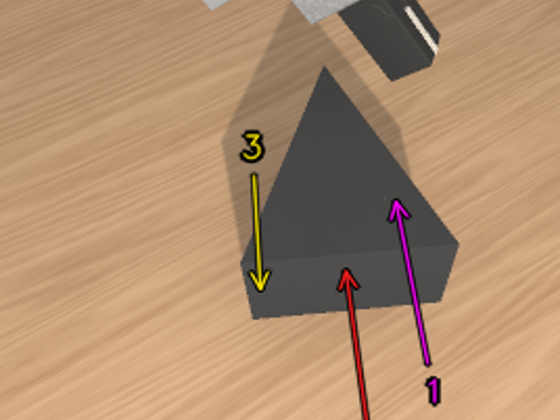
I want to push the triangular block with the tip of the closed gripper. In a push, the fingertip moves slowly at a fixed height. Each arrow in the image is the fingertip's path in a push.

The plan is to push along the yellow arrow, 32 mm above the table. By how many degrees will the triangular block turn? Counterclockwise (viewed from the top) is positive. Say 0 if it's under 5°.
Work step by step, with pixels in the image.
The push goes from (253, 175) to (260, 289).
In the image, it goes mostly down.
The center of mass is at (339, 216). Projected to the push's height, it's at (340, 193).
The push's line passes left of the center of mass.
Pushing down, left of the center of mass, turns it counterclockwise.
Answer: 15
